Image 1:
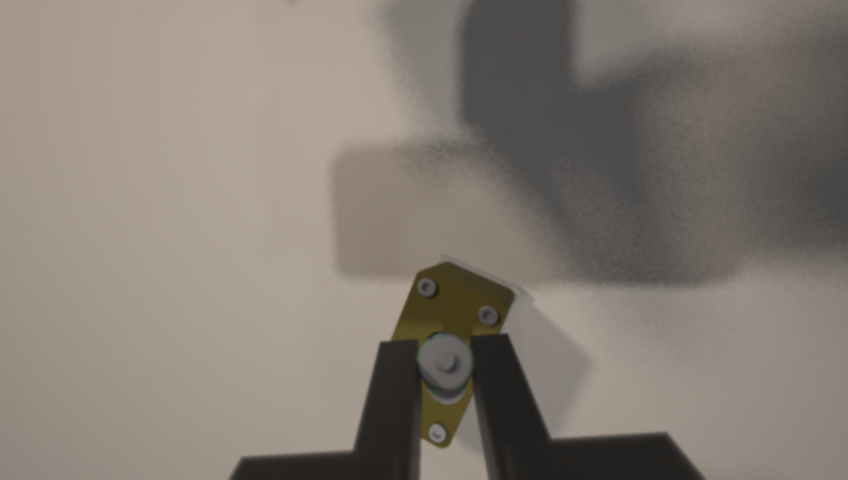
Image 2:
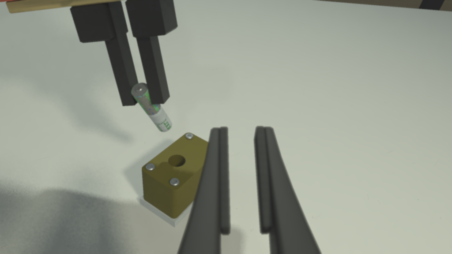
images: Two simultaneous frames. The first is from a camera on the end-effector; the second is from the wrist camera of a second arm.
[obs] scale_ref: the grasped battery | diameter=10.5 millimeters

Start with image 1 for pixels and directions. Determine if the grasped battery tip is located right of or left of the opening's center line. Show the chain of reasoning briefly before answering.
Leading end at [446, 383], opening at [442, 349]
Gap along the axis ≈ 31.8 mm
Pushed straight in, it lands at [468, 351]
Its miss has a component of 26.0 px right
Scale that way ≈ 2.84 px/mm
Offset = 26.0 / 2.84 = 9.2 mm
Final answer: Right

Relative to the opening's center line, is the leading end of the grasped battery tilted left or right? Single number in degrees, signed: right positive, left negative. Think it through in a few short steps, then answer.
Leading end at [446, 383]
30 mm back along its center line: [446, 370]
If it were straight, that would be at [414, 434]
The difference has a component of 27.5 px right
At about 4.61 px/mm, that's 27.5 / 4.61 = 6.0 mm
Its tail end leans asin(6.0 / 30) = 12° that way, so its leading end points left
Final answer: -12

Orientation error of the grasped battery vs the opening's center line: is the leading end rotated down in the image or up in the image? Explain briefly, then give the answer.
Leading end at [446, 383]
30 mm back along its center line: [446, 370]
If it were straight, that would be at [414, 434]
The difference has a component of 60.0 px up in the image
At about 4.67 px/mm, that's 60.0 / 4.67 = 12.8 mm
Its tail end leans asin(12.8 / 30) = 25° that way, so its leading end points down in the image
Final answer: Down
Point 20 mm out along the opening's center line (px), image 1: [426, 367]
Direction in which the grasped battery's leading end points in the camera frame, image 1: [0.05, 0.39, 0.92]
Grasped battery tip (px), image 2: [165, 125]
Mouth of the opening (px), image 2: [176, 160]
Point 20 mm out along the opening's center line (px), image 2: [177, 140]
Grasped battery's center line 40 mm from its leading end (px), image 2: [142, 93]
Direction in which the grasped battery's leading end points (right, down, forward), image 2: [0.17, 0.47, 0.86]
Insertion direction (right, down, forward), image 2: [-0.12, 0.78, 0.62]
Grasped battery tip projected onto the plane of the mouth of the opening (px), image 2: [165, 158]
